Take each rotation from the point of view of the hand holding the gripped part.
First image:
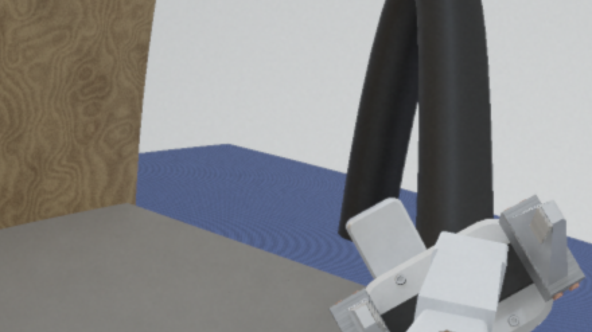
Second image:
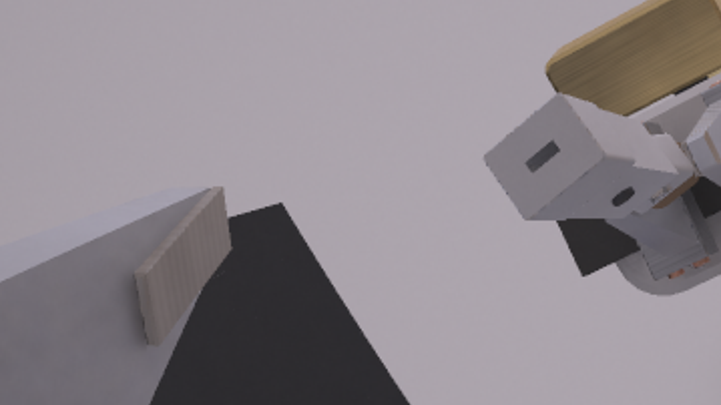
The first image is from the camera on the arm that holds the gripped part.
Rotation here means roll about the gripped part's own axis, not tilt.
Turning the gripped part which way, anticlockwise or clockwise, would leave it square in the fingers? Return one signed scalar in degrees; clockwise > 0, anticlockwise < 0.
-12
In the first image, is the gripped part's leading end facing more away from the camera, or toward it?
away
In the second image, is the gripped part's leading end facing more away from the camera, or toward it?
toward
